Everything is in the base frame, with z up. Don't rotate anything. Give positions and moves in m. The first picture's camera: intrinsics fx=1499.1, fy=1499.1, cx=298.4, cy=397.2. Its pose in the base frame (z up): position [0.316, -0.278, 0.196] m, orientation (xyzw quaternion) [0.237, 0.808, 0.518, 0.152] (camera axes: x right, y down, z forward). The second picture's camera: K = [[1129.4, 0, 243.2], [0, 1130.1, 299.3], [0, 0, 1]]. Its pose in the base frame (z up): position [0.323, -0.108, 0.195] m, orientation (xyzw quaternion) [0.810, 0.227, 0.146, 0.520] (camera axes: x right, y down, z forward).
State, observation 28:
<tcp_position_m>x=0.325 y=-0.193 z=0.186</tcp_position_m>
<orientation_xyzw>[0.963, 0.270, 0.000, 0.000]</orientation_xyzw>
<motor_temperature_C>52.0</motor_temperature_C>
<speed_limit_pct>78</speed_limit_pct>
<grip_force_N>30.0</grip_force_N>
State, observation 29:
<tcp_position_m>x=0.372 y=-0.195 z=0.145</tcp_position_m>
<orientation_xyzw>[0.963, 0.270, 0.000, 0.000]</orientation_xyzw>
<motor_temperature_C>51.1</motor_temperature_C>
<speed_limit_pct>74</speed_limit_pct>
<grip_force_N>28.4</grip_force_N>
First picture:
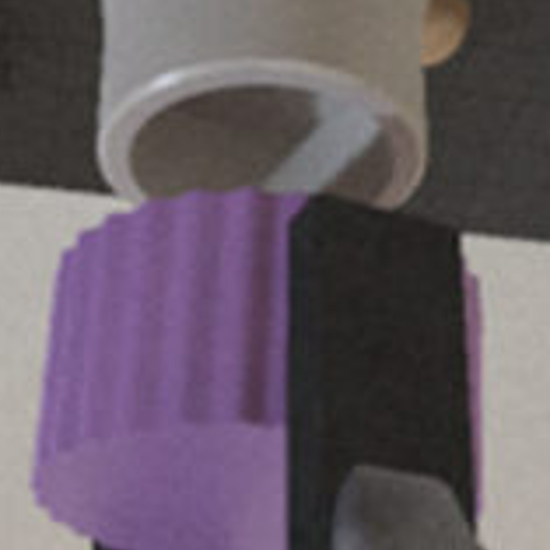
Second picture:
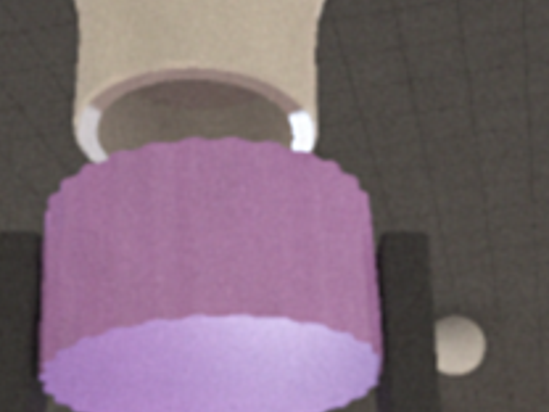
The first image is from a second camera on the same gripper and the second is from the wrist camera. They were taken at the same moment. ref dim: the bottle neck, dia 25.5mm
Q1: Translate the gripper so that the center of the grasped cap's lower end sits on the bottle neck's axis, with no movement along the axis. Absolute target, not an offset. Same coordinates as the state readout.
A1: x=0.371 y=-0.197 z=0.145
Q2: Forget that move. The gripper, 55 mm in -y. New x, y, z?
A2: x=0.372 y=-0.250 z=0.145
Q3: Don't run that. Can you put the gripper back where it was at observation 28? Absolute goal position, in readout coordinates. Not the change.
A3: x=0.325 y=-0.193 z=0.186
